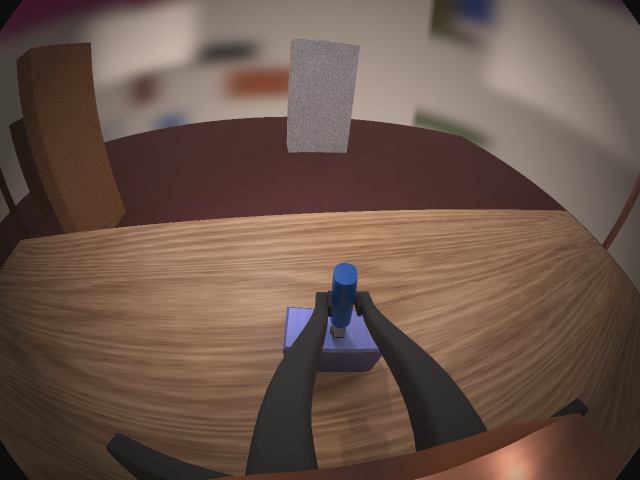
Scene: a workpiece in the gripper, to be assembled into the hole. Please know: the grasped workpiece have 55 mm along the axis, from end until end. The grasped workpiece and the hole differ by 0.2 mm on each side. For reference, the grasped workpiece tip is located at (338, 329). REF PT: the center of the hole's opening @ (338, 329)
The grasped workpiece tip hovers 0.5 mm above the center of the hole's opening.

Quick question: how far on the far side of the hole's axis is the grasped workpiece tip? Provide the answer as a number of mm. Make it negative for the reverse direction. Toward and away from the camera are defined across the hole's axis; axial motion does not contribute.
0.1
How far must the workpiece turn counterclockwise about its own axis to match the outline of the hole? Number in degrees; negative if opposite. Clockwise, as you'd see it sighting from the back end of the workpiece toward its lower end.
0
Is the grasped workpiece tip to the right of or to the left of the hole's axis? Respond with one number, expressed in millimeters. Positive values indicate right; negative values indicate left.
0.0
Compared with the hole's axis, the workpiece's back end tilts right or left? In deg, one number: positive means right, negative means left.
-4
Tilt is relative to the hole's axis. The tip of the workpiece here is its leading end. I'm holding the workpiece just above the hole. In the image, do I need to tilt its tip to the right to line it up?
No
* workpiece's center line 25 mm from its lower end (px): (341, 308)
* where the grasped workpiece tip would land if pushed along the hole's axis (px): (338, 329)
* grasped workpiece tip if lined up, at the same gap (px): (338, 329)
